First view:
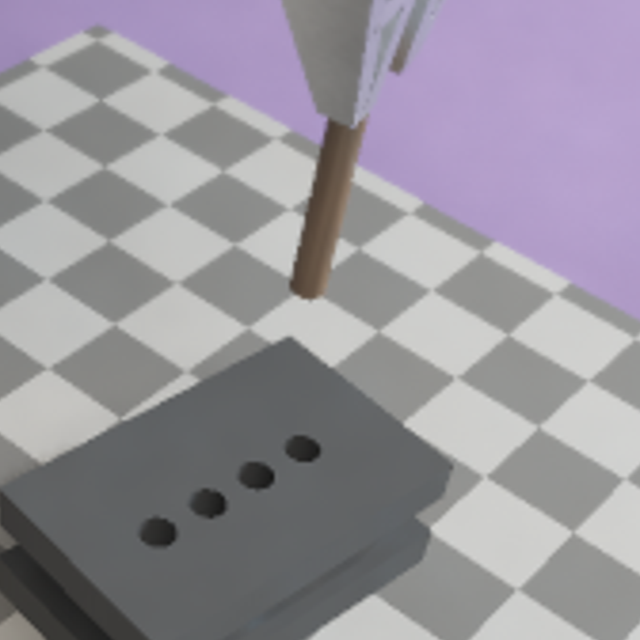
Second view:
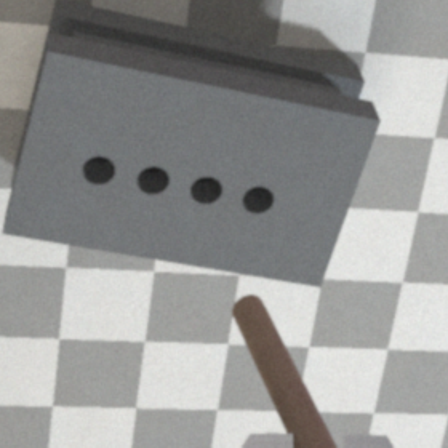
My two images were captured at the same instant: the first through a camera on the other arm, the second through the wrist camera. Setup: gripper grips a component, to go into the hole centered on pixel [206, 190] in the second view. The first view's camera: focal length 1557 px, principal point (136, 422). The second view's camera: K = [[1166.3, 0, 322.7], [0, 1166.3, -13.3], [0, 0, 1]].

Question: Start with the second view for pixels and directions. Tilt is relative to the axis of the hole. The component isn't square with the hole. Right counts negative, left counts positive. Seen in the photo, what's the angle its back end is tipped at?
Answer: -10.9°
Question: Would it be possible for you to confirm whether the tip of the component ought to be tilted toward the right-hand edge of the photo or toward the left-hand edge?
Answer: It ought to be tilted toward the right-hand edge.
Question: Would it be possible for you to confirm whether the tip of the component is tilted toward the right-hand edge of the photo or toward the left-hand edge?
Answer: It is tilted toward the left-hand edge.
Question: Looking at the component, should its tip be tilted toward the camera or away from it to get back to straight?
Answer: toward
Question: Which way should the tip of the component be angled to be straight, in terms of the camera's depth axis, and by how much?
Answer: Toward the camera, 1.6°
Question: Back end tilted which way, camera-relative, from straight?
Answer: Toward the camera.
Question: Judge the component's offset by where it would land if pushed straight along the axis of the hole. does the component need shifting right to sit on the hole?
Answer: no
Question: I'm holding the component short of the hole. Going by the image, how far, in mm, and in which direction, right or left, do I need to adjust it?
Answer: 3 mm, left
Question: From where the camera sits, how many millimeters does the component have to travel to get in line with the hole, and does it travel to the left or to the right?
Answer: 3 mm, to the left
